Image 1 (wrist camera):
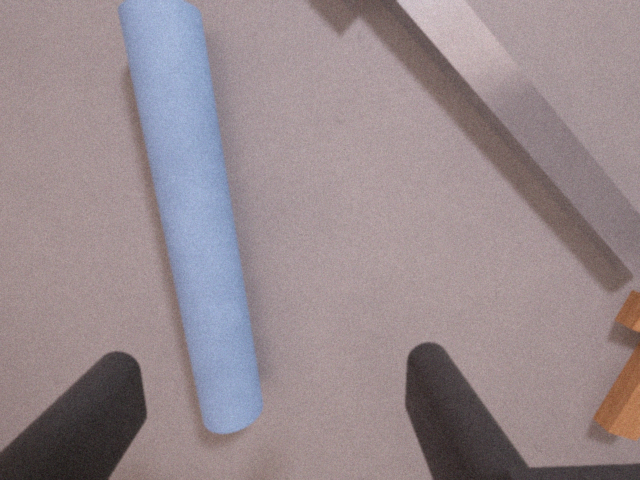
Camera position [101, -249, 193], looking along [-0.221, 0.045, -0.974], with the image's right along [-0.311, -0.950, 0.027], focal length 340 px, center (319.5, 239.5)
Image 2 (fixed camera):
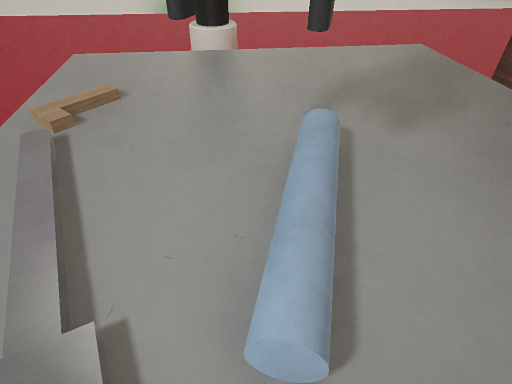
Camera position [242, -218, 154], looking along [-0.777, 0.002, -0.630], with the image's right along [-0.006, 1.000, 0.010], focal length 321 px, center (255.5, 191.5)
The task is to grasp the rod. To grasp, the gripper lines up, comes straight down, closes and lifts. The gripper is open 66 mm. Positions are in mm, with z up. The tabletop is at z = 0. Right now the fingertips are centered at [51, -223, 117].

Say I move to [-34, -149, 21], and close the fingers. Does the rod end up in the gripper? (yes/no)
no

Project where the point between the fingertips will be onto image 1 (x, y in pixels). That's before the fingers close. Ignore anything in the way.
[223, 438]
